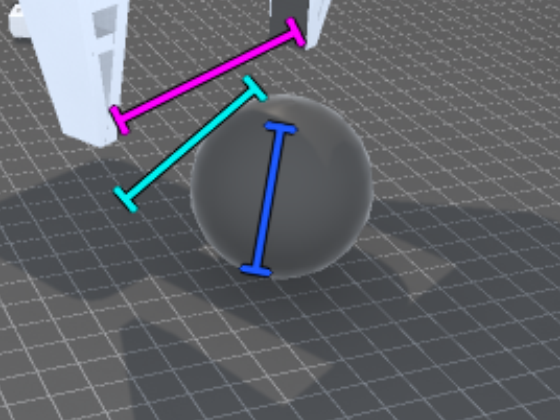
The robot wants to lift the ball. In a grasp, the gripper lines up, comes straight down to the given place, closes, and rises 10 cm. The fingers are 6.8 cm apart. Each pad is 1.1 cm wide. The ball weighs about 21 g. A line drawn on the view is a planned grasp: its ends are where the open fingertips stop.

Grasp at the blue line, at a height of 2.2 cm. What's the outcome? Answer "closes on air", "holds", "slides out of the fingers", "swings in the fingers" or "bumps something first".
holds
